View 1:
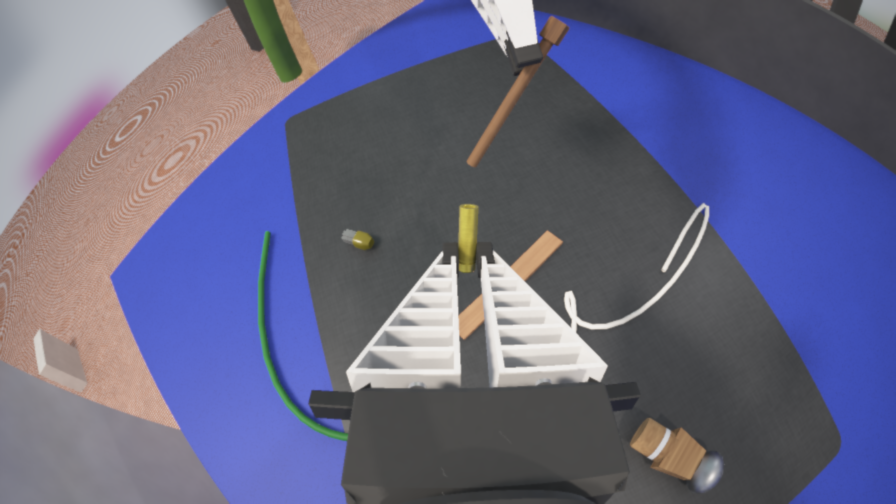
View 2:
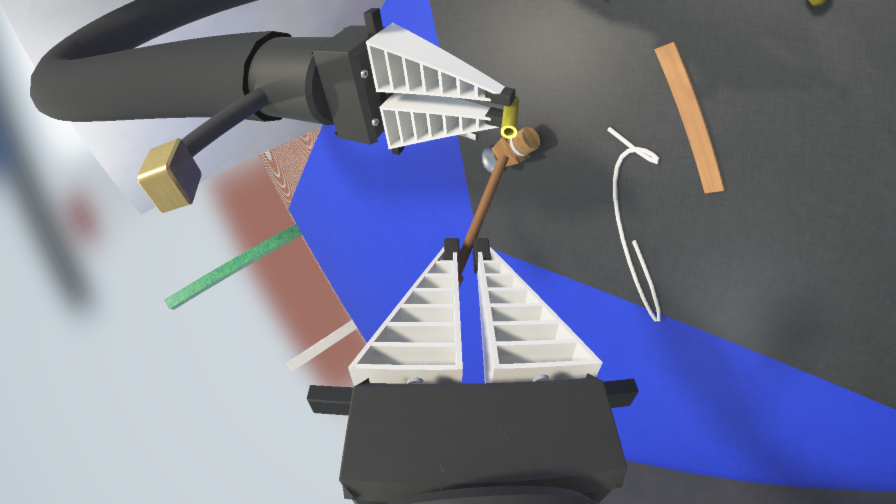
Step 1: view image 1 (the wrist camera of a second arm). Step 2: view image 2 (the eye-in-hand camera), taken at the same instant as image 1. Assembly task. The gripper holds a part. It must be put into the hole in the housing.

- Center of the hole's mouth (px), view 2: [508, 132]
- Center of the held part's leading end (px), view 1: [471, 163]
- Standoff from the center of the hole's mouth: 18.4 mm
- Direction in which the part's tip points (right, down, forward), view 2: [0.38, -0.92, 0.08]

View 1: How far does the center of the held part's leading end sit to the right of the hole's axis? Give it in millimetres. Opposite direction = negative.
0.4

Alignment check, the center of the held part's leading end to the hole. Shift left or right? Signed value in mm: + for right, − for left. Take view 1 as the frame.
-0.4
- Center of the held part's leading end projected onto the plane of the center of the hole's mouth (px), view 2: [506, 132]
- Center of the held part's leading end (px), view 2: [504, 156]
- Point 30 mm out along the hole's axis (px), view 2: [504, 173]
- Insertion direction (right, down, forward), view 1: [-0.02, 0.93, 0.37]
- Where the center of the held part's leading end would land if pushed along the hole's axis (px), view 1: [470, 207]
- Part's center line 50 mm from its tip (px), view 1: [536, 59]

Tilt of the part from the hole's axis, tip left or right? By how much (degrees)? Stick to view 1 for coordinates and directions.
Left, 26.8°

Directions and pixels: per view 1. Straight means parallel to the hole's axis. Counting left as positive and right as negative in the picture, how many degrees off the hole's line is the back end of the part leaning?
-26.8°

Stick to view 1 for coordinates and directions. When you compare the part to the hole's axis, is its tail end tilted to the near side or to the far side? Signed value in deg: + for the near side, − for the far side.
16.0

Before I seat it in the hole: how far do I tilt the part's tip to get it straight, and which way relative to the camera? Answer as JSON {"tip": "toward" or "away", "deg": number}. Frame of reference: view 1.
{"tip": "toward", "deg": 16.0}
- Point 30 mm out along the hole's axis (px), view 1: [471, 135]
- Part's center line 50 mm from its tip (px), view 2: [463, 256]
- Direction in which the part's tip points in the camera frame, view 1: [-0.45, 0.69, 0.57]
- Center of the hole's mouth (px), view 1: [469, 206]
